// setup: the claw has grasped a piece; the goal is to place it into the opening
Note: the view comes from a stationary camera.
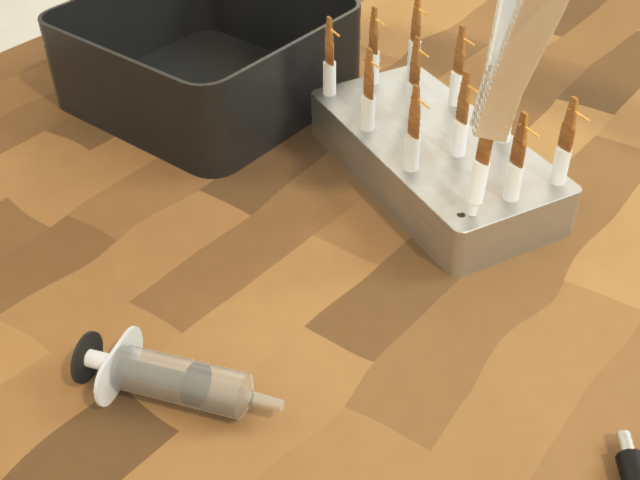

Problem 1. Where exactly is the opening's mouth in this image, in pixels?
(461, 214)

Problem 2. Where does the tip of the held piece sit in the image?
(471, 214)

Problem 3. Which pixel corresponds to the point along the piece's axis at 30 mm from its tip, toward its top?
(483, 155)

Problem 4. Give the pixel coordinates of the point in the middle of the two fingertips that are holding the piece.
(487, 132)

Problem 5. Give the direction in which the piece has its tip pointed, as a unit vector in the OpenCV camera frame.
[-0.08, 0.88, 0.47]

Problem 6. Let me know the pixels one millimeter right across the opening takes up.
2.2

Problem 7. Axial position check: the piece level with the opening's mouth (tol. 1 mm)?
yes

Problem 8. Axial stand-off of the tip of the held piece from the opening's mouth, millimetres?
0.5 mm

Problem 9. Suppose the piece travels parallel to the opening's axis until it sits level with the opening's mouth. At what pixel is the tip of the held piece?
(471, 215)

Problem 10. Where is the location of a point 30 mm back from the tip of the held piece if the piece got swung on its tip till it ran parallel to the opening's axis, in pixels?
(478, 160)

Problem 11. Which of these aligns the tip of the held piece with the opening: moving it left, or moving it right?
left

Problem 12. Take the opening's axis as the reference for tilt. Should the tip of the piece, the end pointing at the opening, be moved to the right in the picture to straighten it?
Yes

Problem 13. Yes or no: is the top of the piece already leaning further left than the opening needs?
no

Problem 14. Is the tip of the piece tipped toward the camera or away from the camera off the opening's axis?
toward

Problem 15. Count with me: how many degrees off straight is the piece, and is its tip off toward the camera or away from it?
12 degrees, toward the camera.

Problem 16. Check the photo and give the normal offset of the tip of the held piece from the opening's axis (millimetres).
4.8 mm
